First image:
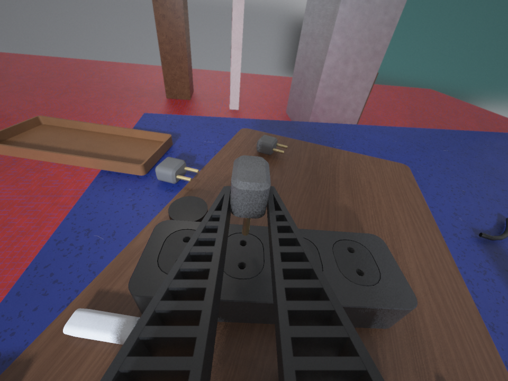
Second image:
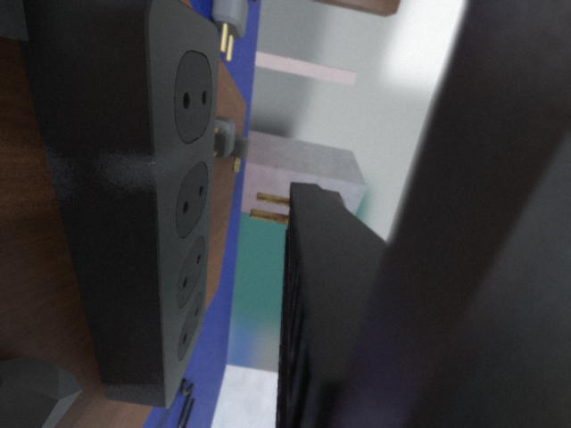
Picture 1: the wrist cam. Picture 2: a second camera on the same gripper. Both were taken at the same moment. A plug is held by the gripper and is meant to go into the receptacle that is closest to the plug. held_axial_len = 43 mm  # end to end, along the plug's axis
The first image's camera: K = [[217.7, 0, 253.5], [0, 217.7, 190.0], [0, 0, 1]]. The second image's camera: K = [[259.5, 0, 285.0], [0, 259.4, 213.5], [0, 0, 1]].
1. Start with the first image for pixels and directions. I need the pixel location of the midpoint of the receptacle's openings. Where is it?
x=242, y=253

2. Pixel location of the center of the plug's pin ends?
x=245, y=222

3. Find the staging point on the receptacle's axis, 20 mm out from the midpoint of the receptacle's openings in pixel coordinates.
x=244, y=235

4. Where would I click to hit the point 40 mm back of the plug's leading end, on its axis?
x=251, y=172

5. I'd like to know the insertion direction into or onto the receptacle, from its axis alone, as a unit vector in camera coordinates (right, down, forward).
[-0.10, 0.77, 0.62]

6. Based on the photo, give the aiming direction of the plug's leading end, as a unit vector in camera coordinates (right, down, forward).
[-0.10, 0.77, 0.62]

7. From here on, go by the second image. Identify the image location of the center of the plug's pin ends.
x=254, y=204

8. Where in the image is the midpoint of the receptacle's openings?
x=194, y=198

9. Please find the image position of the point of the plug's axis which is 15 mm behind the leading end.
x=284, y=209

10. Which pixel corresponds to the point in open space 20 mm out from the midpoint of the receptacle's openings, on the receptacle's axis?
x=237, y=206

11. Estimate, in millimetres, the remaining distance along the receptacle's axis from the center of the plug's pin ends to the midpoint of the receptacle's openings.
26.6 mm

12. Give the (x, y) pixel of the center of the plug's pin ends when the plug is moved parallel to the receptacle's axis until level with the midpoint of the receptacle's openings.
x=198, y=193

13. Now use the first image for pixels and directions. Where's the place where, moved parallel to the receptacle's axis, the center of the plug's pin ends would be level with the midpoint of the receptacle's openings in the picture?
x=243, y=246

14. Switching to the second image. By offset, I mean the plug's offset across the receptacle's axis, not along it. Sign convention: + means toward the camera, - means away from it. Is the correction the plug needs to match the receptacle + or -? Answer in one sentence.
The correction is +.

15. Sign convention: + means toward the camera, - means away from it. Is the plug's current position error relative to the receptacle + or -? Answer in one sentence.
The error is -.

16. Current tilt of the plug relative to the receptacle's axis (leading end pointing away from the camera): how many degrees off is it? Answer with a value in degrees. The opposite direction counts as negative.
0

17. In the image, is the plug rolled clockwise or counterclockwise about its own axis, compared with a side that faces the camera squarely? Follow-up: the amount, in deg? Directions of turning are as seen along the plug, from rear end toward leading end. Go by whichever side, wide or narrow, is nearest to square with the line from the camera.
Counterclockwise, 26°

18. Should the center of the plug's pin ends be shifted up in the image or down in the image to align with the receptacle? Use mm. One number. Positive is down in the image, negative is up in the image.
2.7

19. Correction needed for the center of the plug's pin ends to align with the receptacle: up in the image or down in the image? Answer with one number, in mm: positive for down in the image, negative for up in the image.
2.7

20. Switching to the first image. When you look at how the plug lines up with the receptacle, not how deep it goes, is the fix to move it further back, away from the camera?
No

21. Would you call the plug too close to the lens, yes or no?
No
